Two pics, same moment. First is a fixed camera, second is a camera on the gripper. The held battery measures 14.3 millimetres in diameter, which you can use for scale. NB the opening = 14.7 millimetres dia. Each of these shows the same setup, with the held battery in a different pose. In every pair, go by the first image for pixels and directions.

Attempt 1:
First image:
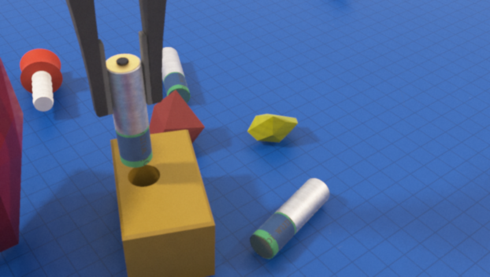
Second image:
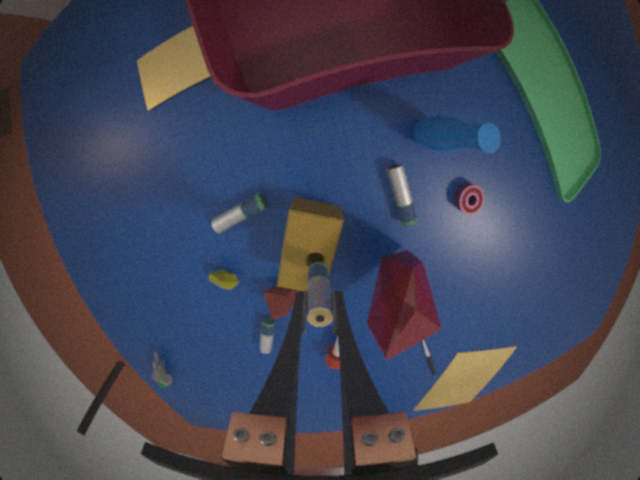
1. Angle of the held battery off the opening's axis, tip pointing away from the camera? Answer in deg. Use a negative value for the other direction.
0.3

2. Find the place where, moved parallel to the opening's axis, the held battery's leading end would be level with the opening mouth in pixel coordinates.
(138, 174)

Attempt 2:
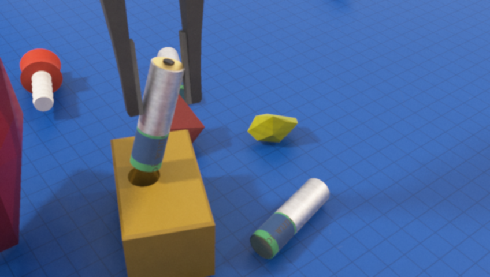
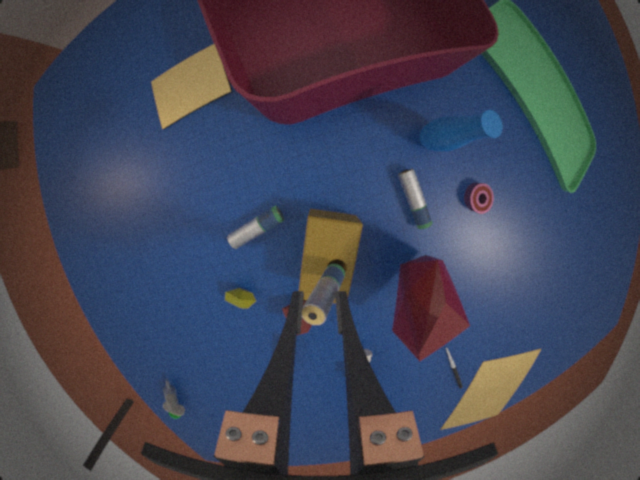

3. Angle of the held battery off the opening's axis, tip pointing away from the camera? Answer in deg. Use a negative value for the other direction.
-8.8

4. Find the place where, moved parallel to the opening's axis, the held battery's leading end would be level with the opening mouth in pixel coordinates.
(146, 173)

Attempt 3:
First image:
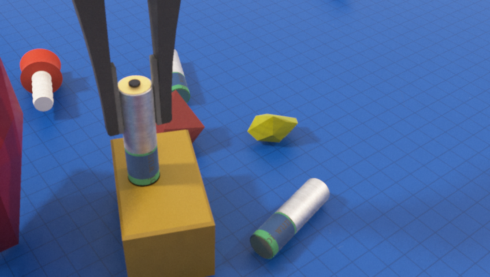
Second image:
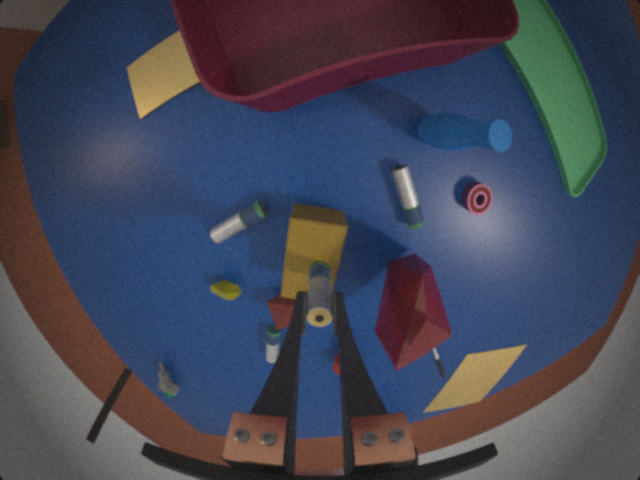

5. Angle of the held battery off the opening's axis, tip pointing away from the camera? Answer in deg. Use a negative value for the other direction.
0.0

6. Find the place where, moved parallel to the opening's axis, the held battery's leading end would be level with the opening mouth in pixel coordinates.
(144, 175)

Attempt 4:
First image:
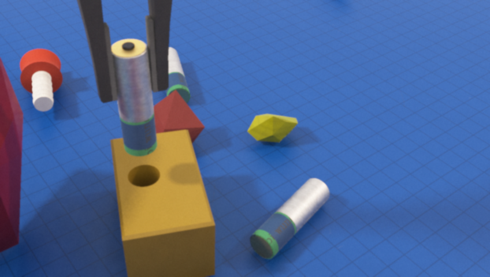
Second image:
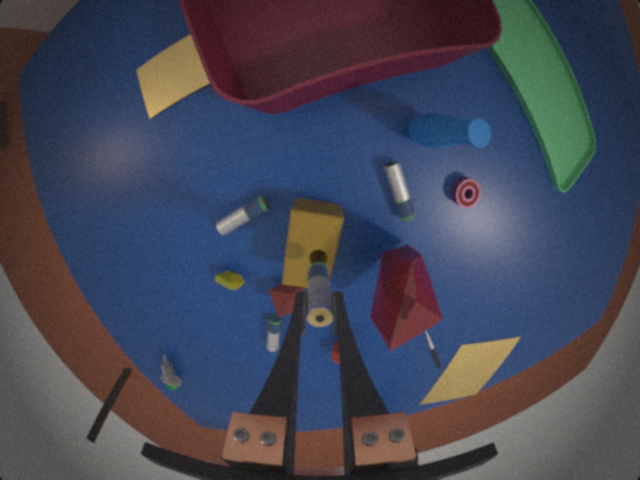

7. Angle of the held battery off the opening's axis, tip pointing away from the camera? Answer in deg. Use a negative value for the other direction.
0.0

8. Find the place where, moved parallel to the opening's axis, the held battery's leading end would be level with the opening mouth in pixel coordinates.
(143, 175)

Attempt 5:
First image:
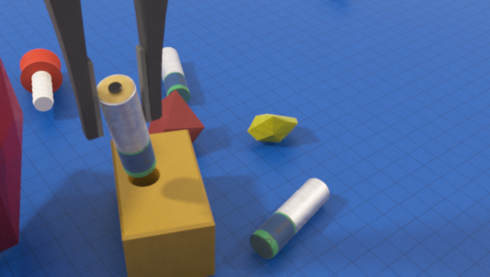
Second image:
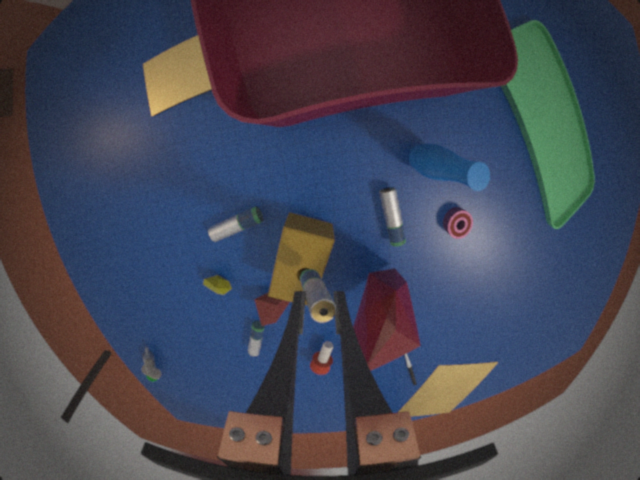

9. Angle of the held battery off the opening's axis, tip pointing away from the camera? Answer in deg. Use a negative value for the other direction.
14.2

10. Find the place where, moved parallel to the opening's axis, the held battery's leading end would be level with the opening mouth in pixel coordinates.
(142, 189)

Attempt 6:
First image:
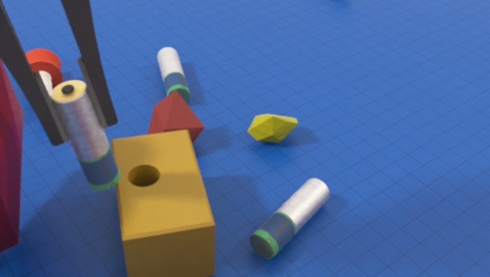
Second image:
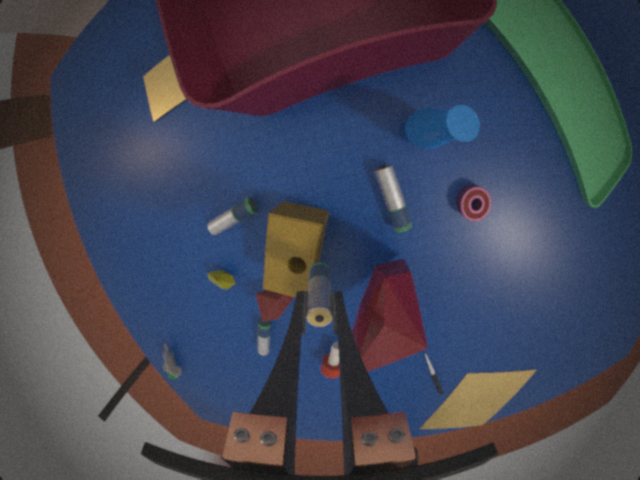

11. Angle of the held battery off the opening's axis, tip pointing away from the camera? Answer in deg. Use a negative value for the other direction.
0.2

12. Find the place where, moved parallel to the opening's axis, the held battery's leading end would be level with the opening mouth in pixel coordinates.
(105, 185)
